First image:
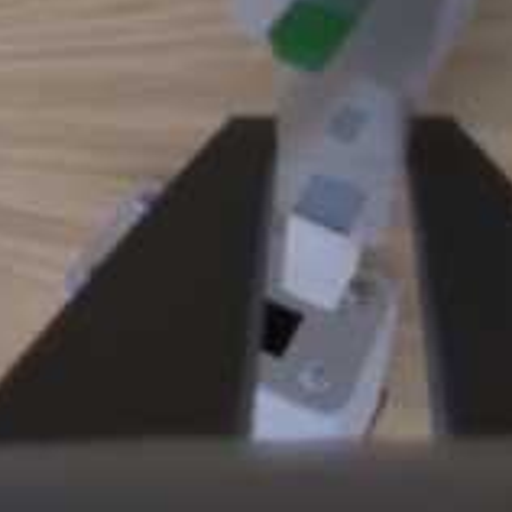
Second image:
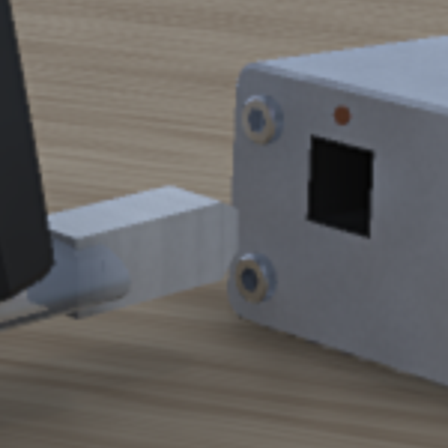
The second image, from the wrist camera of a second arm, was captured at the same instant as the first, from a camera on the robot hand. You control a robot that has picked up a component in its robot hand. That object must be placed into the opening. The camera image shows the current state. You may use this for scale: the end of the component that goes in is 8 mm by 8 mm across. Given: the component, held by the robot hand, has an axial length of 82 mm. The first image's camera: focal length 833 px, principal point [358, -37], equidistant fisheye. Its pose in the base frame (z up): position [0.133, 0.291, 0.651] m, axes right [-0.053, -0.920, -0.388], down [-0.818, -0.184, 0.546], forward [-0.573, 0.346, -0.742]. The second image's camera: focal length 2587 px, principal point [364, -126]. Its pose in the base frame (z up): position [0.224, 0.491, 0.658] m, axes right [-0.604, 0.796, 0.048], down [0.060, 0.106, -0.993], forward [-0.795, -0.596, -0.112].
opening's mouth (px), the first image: [267, 325]
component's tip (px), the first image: [317, 291]
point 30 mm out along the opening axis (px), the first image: [260, 218]
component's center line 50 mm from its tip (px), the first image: [353, 35]
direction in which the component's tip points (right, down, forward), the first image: [-0.11, 0.81, 0.57]
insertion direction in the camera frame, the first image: [-0.05, 0.79, 0.61]
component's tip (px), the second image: [223, 225]
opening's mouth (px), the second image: [340, 186]
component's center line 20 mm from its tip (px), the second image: [64, 266]
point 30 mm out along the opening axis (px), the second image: [115, 229]
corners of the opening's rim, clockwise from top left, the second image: [310, 134], [374, 150], [370, 239], [306, 220]
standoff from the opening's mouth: 9.8 mm
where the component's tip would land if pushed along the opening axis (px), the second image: [292, 211]
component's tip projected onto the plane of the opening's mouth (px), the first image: [316, 322]

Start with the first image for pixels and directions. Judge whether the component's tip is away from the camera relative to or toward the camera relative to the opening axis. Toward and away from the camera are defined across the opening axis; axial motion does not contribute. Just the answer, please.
away

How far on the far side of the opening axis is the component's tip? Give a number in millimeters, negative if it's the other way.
0.6

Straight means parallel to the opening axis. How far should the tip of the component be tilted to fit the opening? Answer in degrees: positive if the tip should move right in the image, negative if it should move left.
+3°

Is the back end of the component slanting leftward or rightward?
It slants rightward.

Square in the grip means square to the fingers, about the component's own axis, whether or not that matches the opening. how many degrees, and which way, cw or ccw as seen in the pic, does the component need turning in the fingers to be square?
24° ccw

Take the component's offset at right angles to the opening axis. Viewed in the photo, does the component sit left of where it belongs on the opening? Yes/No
No

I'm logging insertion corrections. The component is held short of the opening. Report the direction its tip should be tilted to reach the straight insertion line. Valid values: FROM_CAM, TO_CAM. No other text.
FROM_CAM

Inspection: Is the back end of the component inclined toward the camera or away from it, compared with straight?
The back end is inclined 2° away from the camera.

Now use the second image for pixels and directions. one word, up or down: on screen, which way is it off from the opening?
down

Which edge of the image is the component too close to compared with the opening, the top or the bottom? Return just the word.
bottom
